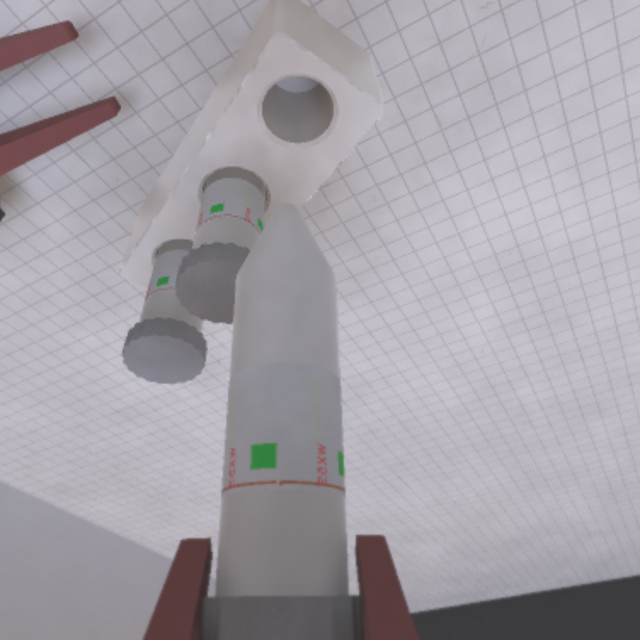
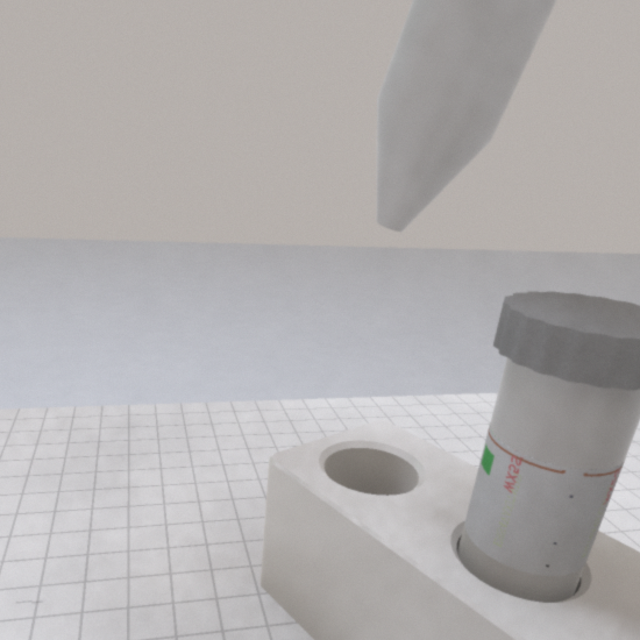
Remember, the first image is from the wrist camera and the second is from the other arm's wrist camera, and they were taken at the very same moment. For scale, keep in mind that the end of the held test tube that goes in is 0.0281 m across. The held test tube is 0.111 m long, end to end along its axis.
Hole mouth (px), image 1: (297, 113)
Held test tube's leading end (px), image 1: (287, 210)
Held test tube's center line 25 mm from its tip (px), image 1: (286, 280)
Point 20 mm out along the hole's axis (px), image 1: (298, 138)
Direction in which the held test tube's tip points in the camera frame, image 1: [-0.01, -0.86, 0.51]
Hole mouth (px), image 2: (371, 465)
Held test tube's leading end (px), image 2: (389, 226)
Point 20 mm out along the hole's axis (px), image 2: (381, 407)
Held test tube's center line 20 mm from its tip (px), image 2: (423, 143)
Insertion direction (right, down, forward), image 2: [-0.06, 0.90, 0.44]
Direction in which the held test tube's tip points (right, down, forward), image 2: [-0.30, 0.81, 0.50]
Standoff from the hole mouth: 71.2 mm
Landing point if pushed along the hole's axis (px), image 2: (354, 468)
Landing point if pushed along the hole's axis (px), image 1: (288, 101)
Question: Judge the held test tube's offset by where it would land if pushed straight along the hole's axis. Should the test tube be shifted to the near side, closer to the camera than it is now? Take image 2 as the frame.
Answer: No
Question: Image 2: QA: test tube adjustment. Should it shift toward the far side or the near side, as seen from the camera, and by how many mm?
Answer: Far side, 3.4 mm
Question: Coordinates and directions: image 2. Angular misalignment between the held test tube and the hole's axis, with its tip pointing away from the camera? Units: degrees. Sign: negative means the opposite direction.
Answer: 1.9
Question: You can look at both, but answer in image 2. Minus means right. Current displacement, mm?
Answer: 5.2 mm
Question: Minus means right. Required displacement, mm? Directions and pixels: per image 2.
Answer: -5.2 mm
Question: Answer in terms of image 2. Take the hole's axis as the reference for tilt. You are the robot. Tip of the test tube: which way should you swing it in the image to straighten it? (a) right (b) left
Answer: a
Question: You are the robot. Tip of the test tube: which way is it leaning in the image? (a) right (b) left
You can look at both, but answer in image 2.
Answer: b
